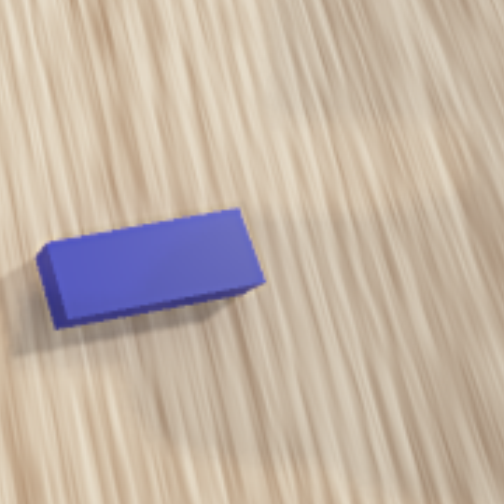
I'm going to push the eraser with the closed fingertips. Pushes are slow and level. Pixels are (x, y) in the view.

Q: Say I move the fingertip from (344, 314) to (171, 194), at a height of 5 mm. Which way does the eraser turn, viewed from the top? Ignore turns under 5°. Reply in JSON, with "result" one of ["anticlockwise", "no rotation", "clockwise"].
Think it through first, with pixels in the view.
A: In the view, it goes mostly left.
The center of mass is at (146, 269).
The push's line passes above the center of mass.
Pushing left, above the center of mass, turns it counterclockwise.
Answer: {"result": "anticlockwise"}
